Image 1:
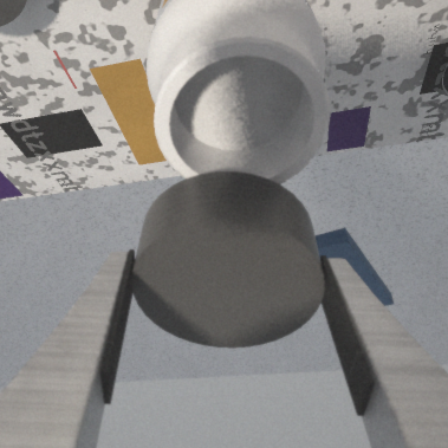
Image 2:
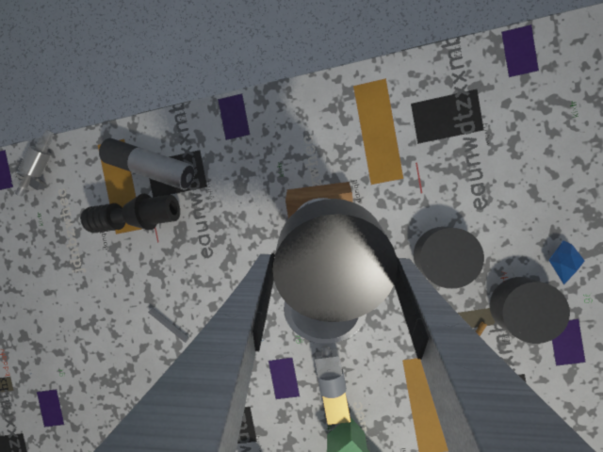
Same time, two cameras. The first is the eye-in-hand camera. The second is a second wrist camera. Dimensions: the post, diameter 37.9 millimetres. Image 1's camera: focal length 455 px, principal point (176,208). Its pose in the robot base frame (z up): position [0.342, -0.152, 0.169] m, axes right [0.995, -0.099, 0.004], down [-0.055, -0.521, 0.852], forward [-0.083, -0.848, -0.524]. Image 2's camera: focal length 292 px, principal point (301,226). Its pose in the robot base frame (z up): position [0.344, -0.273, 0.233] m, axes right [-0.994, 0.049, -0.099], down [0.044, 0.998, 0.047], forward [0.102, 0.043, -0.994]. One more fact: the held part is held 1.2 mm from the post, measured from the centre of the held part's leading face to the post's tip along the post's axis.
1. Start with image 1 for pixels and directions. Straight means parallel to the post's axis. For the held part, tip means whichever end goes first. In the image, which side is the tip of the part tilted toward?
Right
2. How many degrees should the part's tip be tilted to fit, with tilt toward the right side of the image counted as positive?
-2.1°
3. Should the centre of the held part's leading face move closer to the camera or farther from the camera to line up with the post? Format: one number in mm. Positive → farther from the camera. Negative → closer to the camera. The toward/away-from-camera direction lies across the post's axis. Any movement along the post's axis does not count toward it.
-32.1
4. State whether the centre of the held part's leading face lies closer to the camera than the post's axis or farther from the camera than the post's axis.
Farther
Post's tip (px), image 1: (240,126)
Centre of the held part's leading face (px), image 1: (226,240)
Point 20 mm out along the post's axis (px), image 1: (247,180)
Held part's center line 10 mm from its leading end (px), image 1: (225,268)
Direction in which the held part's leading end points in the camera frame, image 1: [0.09, -0.63, 0.77]
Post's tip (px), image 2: (324,312)
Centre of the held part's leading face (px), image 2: (331,250)
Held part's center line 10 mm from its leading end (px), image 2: (333,262)
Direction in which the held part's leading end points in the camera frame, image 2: [0.02, -0.38, 0.92]
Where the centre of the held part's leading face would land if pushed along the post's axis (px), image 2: (330,248)
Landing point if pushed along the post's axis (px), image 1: (225,237)
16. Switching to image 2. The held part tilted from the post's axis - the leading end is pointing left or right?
Left
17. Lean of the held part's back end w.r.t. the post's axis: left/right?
Right
